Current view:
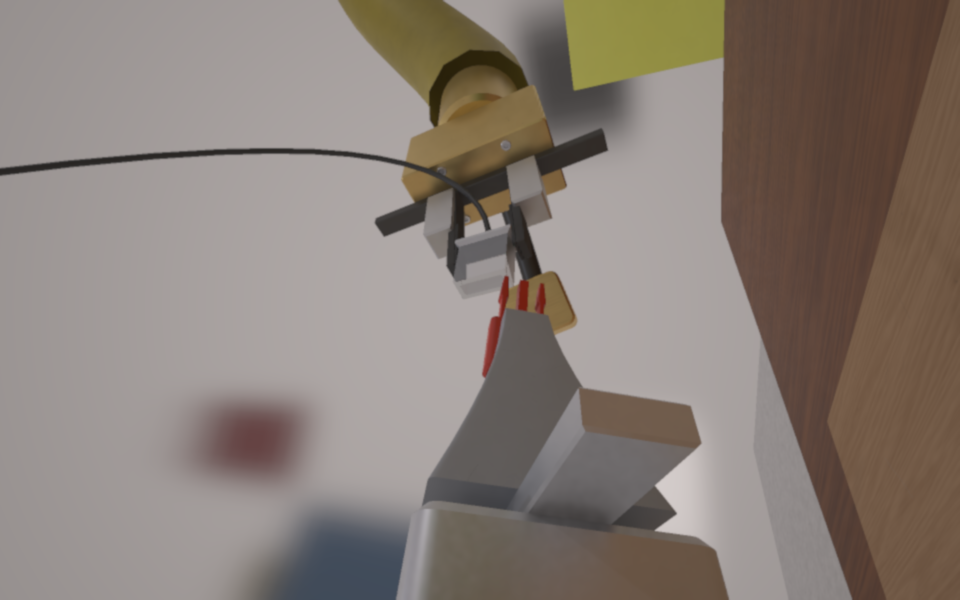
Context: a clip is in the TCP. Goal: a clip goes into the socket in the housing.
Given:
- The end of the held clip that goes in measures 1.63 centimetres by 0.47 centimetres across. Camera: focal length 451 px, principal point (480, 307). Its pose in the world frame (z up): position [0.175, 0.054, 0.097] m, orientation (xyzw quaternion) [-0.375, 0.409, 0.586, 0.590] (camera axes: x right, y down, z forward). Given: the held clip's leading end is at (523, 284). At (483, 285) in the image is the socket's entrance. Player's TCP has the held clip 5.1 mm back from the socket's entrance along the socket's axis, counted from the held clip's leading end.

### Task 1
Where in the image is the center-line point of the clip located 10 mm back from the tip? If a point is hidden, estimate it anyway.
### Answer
(521, 303)

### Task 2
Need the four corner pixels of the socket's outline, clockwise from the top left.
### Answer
(459, 285), (501, 274), (506, 285), (465, 295)

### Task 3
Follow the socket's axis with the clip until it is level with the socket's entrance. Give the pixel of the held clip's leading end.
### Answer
(523, 274)

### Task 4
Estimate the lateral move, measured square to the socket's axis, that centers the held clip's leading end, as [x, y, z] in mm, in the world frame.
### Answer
[-3.0, -0.7, 15.7]

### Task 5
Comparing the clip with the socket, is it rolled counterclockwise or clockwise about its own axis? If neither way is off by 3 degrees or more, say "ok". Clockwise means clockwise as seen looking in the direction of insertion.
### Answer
clockwise

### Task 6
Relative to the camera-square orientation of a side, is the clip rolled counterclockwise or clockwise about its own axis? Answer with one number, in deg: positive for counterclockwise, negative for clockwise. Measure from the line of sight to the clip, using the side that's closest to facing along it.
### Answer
-11

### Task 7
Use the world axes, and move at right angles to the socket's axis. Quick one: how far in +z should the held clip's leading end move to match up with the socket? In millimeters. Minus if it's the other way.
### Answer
16

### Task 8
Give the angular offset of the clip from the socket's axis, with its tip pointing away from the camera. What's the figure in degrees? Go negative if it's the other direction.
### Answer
1

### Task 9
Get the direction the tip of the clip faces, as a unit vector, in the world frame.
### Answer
[0.71, 0.68, 0.15]

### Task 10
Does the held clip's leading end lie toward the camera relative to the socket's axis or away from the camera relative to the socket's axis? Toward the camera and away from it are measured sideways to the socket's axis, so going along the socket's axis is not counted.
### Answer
toward

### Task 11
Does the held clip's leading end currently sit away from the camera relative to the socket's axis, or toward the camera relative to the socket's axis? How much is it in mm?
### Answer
toward, 7 mm
